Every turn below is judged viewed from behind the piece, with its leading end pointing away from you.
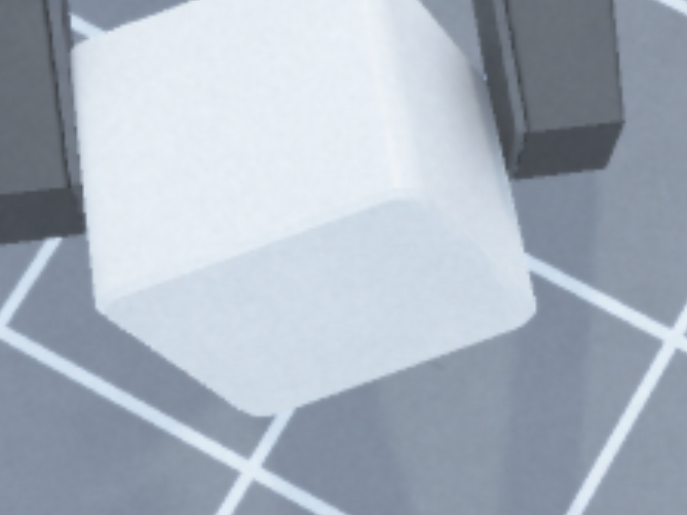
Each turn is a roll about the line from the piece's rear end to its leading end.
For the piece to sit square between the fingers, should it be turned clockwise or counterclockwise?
counterclockwise
